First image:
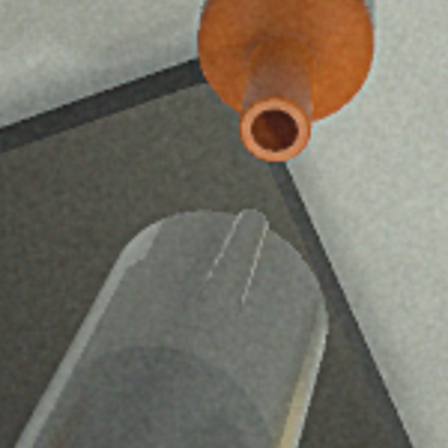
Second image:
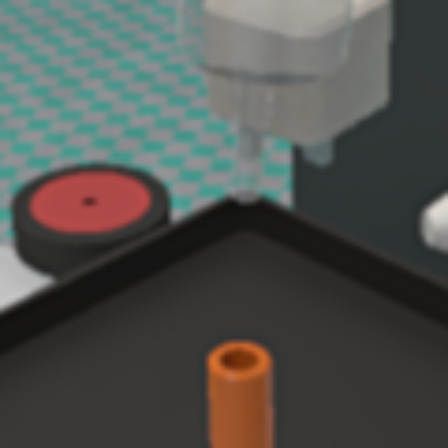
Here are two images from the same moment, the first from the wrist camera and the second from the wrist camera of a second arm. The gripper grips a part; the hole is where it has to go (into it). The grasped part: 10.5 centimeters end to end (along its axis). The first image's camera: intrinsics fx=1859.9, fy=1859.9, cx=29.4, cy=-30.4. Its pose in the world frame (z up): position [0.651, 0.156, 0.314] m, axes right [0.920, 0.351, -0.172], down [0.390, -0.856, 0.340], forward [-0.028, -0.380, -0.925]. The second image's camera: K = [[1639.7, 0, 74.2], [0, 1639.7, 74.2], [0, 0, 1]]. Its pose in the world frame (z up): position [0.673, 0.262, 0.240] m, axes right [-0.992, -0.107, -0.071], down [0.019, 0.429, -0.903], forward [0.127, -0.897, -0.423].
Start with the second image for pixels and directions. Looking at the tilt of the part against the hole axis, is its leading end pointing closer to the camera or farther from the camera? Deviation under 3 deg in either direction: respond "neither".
neither
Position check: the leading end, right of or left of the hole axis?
right
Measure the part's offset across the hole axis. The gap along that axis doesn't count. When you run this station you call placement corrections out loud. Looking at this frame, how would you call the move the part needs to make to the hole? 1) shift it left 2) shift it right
1
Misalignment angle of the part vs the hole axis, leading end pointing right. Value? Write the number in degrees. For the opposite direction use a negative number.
-7
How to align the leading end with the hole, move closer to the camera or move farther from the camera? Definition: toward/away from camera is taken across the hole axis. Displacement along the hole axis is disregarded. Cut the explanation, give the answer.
farther
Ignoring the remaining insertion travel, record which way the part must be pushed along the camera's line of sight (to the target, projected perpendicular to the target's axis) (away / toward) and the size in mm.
Away, 1 mm
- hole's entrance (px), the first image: (274, 130)
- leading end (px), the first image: (251, 224)
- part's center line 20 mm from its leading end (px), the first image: (220, 301)
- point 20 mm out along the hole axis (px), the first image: (266, 202)
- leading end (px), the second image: (245, 194)
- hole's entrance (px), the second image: (239, 359)
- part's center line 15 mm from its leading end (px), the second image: (255, 99)
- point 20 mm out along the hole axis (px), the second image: (235, 242)
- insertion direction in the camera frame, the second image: [0.07, 0.90, 0.42]
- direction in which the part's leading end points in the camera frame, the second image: [-0.04, 0.89, 0.46]
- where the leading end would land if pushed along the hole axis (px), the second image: (250, 363)
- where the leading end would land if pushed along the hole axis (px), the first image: (265, 119)
